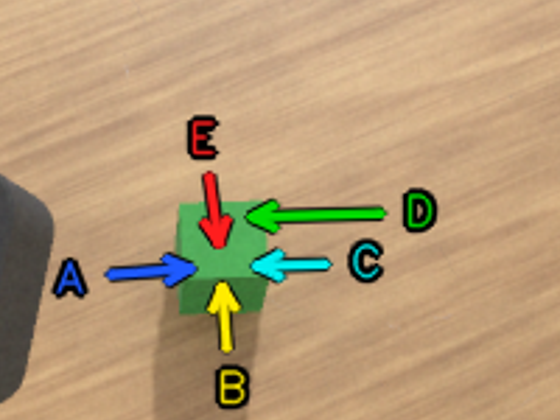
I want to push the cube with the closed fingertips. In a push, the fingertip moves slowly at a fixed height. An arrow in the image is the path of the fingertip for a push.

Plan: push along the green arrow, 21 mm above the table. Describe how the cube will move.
It slides, and turns counterclockwise by about 25° (seen from above).
